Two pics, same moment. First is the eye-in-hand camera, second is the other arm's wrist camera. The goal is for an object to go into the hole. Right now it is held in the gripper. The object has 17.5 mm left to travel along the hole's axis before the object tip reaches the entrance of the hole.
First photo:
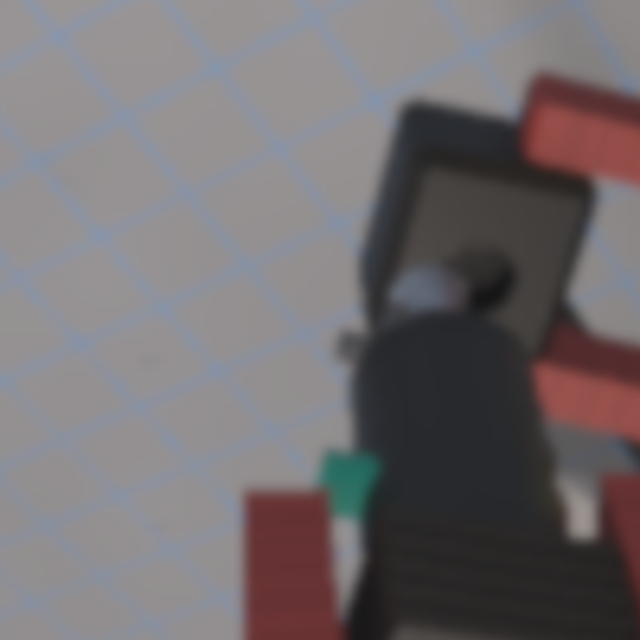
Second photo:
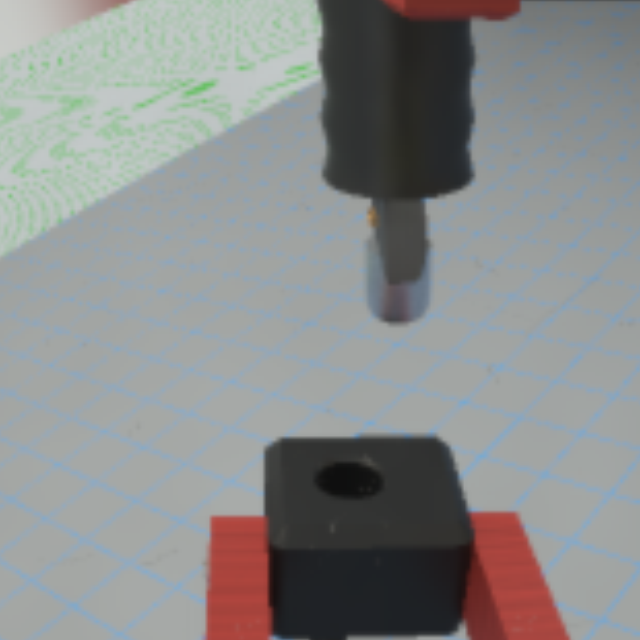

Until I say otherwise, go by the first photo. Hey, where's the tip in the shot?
(427, 294)

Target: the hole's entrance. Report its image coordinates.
(477, 282)

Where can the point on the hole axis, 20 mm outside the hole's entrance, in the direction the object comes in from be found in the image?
(500, 372)

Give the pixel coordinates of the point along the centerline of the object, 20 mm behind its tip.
(445, 408)

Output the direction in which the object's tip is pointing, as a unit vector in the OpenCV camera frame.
[0.01, -0.45, 0.89]

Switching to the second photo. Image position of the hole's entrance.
(350, 477)

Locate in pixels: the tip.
(398, 311)

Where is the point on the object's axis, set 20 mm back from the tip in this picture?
(398, 150)

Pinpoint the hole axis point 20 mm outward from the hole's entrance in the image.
(358, 328)

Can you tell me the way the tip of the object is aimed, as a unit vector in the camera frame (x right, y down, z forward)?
[0.06, 0.87, 0.49]

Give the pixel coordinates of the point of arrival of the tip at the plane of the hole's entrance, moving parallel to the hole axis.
(388, 435)

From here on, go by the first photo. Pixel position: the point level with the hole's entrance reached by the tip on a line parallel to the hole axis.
(412, 220)

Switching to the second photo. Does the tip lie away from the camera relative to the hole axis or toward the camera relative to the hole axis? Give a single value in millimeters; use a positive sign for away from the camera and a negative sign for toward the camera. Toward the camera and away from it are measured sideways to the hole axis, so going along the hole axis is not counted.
10

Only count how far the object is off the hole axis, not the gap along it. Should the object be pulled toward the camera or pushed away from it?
pulled

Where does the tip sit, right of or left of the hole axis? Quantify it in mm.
right, 4 mm

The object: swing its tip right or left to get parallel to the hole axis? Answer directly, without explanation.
left

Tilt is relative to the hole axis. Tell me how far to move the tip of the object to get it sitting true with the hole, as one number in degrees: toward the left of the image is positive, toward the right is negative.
3°

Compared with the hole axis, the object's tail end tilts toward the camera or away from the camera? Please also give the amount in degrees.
toward, 1°

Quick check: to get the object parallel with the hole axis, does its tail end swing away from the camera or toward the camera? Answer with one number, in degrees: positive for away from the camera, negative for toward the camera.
1

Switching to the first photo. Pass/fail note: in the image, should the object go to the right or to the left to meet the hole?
To the right
